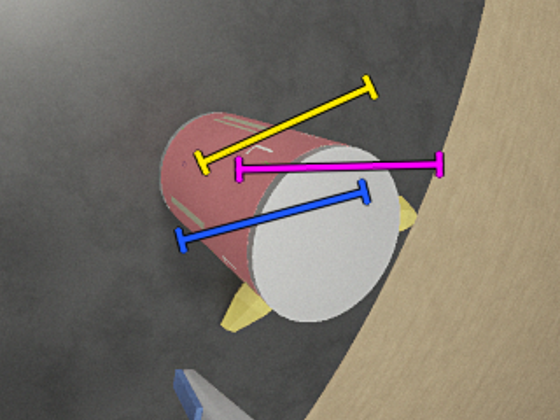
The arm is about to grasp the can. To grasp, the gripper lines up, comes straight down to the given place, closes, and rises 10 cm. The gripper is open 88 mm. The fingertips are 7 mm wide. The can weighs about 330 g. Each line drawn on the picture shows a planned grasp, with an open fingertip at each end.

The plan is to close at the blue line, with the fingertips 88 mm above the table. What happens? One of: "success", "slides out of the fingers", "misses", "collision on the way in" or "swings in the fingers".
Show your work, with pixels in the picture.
Open fingertips: [181, 240] and [364, 191]
Way in: clear.
The fingers overlap it by 34 mm from their tips.
Width at the pads: 66 mm
Once gripped, the pads press on it head-on.
Weight: about 330 g
Center of mass: [261, 197], 0 mm horizontally from the middle of where it's gripped
The pads can hold that.
Answer: success
